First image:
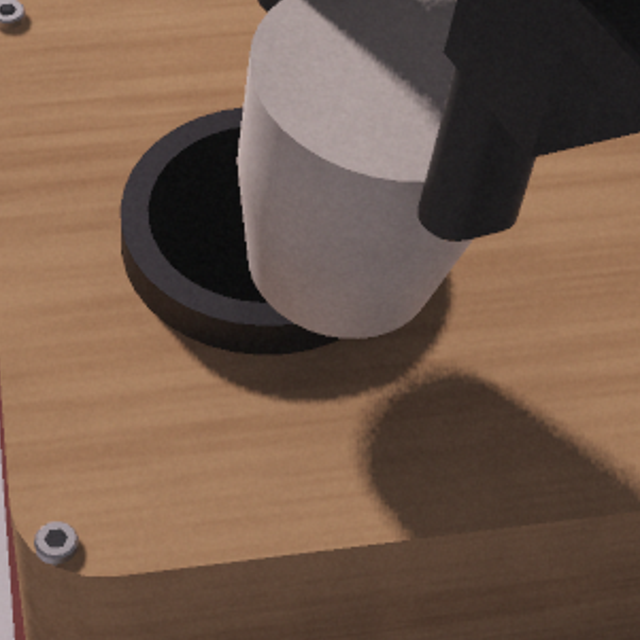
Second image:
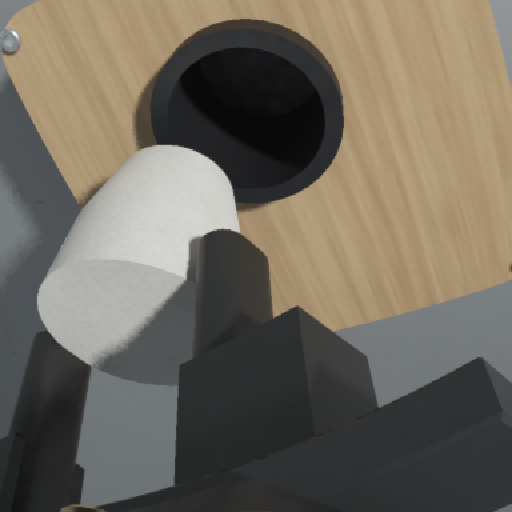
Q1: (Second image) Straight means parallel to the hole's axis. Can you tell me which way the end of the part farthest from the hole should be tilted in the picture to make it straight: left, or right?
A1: Left
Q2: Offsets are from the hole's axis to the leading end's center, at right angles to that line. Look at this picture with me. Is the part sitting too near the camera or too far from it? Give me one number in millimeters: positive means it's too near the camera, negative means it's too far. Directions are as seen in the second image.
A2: -17.1 mm
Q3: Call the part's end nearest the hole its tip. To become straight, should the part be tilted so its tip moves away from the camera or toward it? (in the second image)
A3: It should be tilted so its tip moves away from the camera.
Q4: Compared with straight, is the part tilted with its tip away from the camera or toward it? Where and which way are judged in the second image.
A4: It's tilted with its tip toward the camera.
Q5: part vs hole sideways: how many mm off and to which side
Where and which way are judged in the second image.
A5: 9.4 mm, left
